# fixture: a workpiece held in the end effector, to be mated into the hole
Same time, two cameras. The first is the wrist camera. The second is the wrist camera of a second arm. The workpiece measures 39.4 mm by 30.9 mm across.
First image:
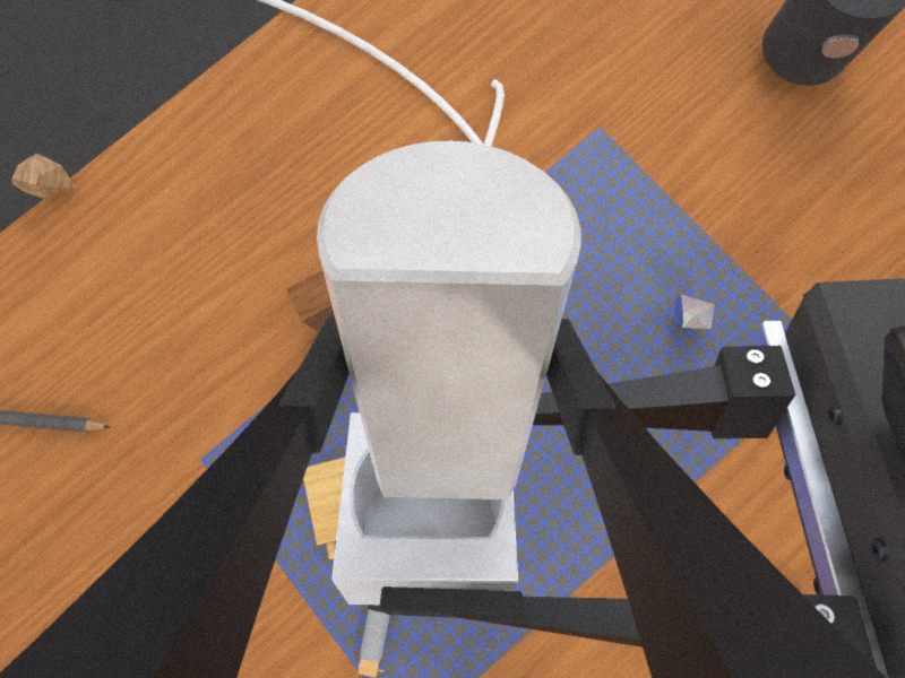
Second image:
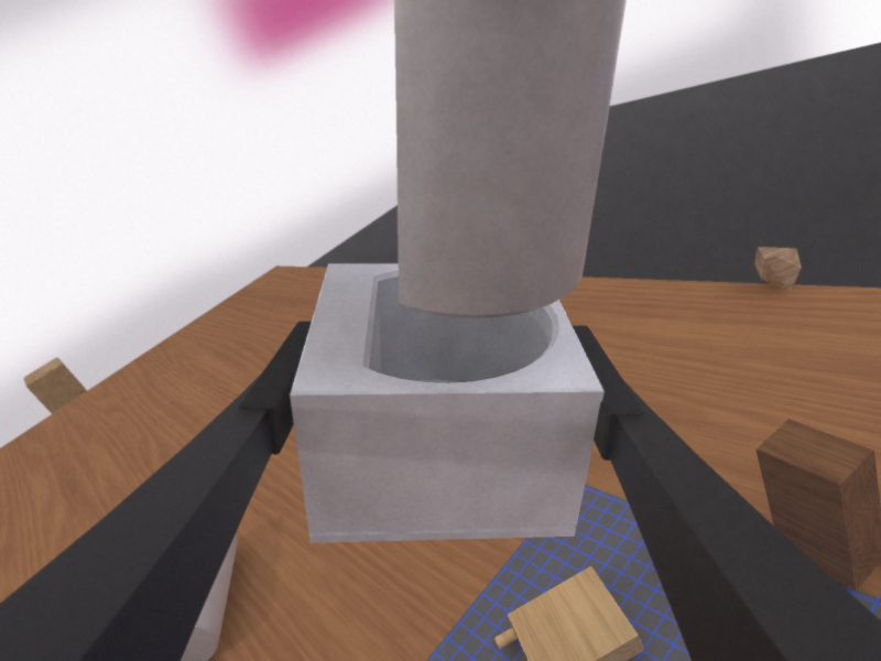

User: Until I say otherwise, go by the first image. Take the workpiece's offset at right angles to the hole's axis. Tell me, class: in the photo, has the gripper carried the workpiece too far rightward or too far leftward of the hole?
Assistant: It has carried it too far rightward.

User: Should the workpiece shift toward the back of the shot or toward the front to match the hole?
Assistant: Toward the front

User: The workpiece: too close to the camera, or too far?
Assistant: Too far
